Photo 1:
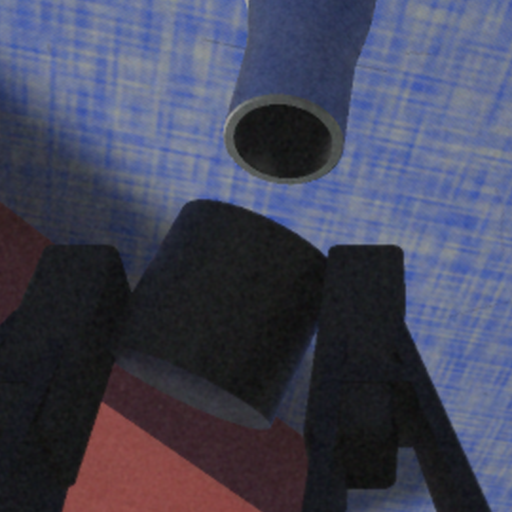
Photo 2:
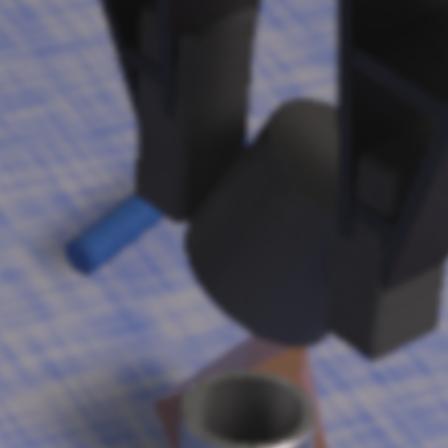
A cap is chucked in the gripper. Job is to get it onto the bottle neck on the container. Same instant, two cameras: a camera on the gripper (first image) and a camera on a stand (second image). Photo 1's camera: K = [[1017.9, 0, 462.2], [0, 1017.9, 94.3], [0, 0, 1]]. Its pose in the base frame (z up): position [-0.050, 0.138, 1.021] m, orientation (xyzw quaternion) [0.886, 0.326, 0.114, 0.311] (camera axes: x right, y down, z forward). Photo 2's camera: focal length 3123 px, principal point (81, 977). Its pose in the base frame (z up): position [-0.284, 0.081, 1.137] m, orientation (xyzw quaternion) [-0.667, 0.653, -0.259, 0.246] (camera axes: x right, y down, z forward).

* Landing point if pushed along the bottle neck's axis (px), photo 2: (248, 410)
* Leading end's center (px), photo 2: (258, 280)
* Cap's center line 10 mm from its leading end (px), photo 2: (311, 213)
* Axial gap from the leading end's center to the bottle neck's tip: 17 mm
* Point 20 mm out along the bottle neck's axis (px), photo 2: (261, 254)
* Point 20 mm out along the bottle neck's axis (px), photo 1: (257, 267)

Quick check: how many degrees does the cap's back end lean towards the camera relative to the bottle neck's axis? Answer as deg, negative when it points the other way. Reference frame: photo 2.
3

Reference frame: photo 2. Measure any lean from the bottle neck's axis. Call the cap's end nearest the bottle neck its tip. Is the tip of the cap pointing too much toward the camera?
No
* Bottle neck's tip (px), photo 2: (248, 409)
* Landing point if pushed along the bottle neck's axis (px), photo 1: (283, 142)
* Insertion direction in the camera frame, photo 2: [-0.02, 0.67, 0.75]
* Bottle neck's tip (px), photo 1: (283, 142)

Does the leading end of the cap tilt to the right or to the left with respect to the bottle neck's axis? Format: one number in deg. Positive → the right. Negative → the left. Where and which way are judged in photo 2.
-29

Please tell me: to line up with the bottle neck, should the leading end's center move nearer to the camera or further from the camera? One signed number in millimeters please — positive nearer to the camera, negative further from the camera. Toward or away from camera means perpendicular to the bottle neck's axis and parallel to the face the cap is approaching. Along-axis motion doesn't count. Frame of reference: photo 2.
0
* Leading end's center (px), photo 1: (262, 244)
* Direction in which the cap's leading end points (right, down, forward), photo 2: [-0.49, 0.52, 0.70]
